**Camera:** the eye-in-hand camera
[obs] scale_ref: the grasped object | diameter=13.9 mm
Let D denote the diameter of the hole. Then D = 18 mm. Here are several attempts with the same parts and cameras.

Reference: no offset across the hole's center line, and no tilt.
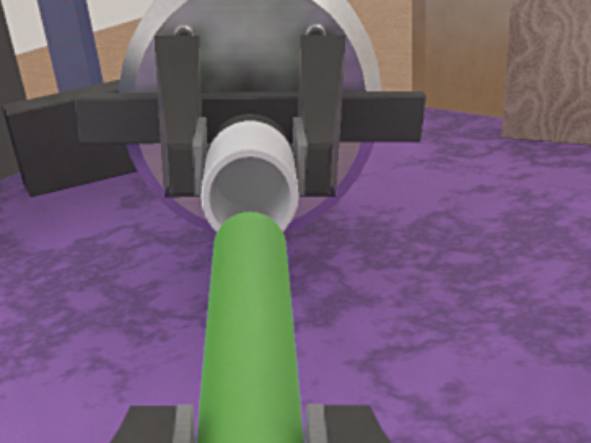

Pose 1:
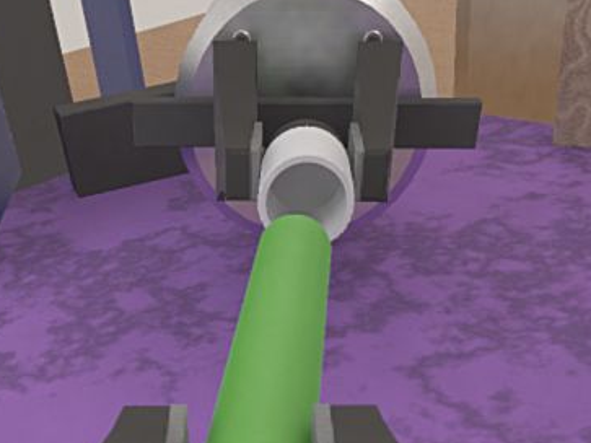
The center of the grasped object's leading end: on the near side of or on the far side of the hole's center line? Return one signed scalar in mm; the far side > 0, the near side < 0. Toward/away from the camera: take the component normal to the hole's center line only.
-1
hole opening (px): (306, 203)

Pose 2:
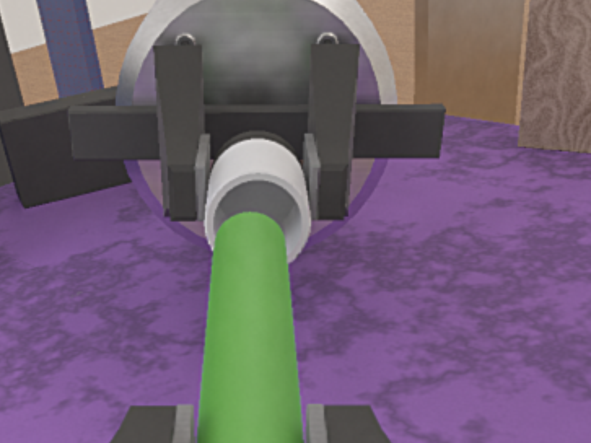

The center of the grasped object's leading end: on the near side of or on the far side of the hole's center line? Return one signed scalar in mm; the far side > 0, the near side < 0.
+1
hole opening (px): (257, 224)
